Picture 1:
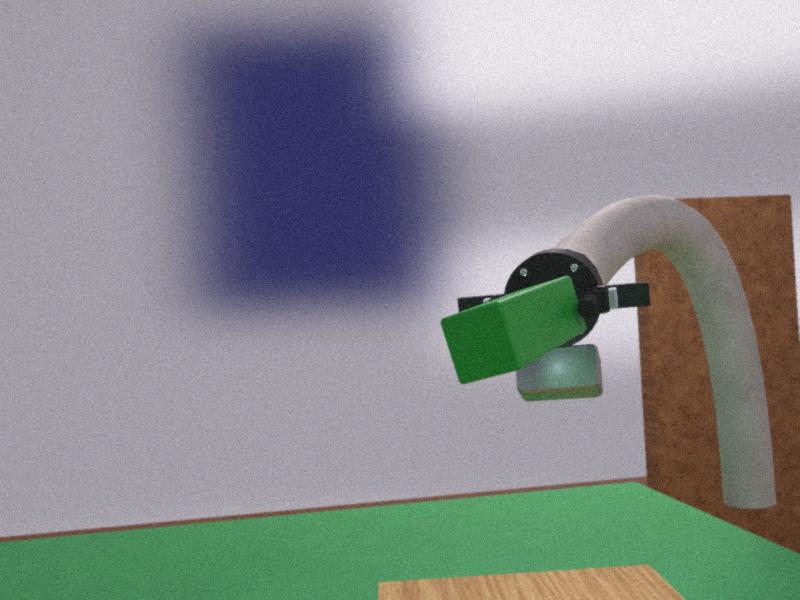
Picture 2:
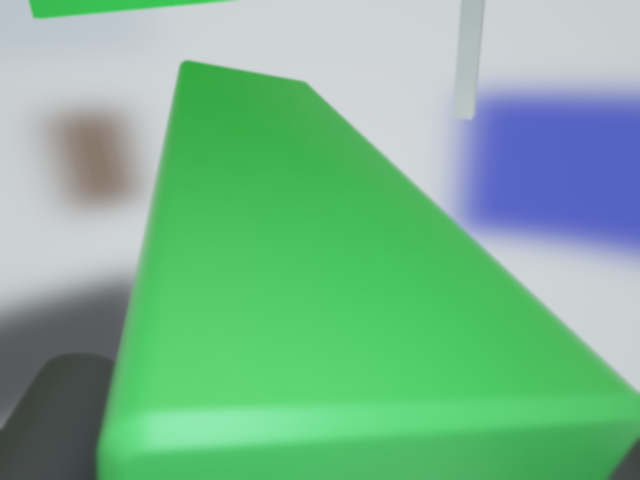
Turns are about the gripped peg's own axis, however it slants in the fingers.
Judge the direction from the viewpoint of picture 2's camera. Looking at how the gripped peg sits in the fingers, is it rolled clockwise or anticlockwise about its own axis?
clockwise
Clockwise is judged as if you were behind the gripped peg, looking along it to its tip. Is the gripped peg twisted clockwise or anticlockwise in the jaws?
clockwise
